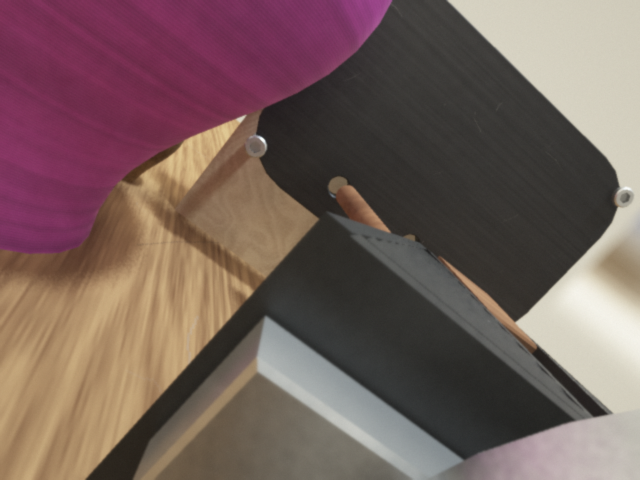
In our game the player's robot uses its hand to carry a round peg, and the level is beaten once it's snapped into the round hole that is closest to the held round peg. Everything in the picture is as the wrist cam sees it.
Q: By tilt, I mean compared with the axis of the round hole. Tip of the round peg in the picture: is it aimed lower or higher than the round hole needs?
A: higher
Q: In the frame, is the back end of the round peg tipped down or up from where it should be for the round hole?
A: down
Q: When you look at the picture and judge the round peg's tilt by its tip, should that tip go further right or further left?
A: The tip should go further right.
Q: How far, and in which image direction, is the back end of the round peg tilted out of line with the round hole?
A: 13° to the right
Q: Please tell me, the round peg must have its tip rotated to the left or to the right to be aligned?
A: To the right.
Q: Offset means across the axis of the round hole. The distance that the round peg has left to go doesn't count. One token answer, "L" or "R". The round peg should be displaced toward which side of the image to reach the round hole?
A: L
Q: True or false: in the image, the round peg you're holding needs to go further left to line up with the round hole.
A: True
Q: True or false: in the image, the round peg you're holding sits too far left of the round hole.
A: False
